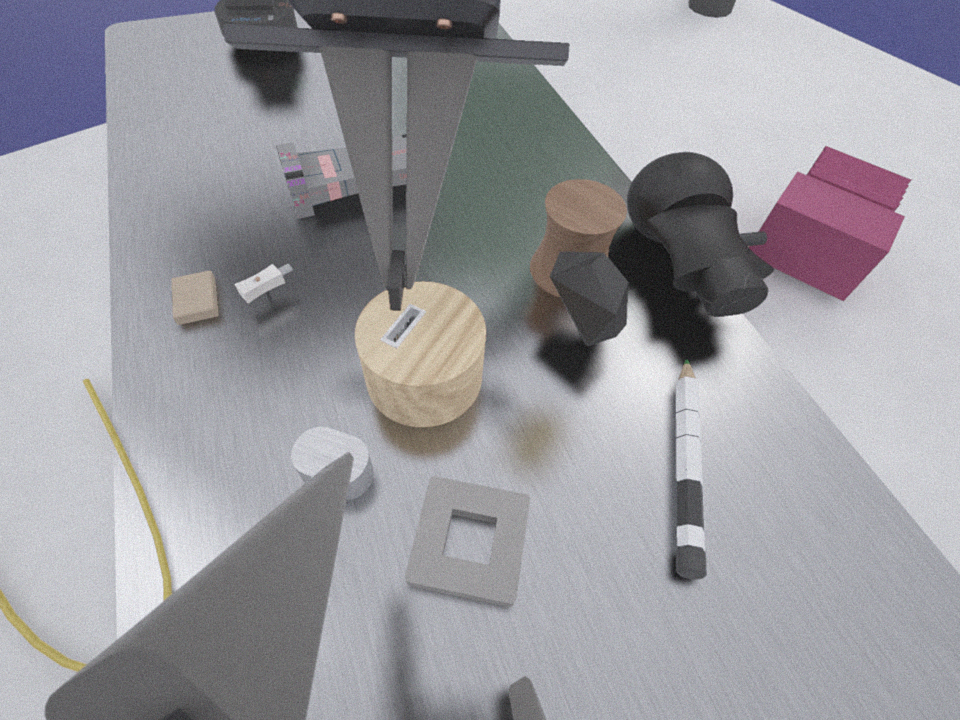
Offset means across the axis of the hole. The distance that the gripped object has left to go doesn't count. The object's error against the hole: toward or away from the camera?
Away

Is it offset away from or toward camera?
Away

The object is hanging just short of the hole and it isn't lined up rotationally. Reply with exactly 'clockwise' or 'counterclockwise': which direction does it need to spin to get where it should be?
clockwise

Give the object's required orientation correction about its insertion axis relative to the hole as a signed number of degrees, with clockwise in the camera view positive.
27.8°

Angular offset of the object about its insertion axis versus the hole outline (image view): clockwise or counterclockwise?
counterclockwise

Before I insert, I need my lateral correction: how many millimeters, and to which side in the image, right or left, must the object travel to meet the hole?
1 mm, right

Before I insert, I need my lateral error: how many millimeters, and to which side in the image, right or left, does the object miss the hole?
1 mm, left

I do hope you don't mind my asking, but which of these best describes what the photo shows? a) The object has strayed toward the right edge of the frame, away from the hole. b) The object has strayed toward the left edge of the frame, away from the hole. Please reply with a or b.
b
